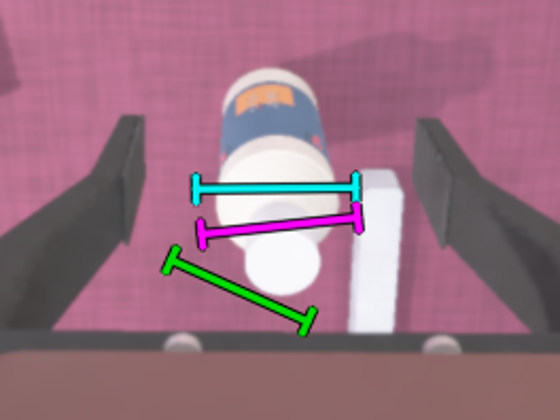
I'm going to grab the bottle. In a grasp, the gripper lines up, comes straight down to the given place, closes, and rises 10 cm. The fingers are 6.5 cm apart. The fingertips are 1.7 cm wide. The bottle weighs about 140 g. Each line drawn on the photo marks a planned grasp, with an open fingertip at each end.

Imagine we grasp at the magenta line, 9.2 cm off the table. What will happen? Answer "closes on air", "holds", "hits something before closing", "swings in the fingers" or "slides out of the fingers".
holds
